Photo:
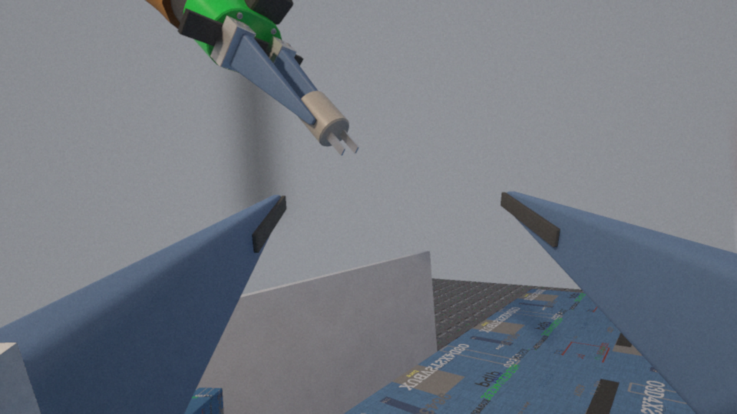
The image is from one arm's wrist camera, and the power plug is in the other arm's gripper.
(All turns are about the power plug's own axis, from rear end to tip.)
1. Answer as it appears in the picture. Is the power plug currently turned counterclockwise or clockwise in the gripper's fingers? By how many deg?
15° counterclockwise
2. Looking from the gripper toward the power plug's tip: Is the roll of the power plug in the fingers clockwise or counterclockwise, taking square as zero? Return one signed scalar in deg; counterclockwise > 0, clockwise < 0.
-15
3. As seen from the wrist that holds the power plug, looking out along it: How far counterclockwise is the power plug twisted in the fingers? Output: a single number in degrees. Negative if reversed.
-15
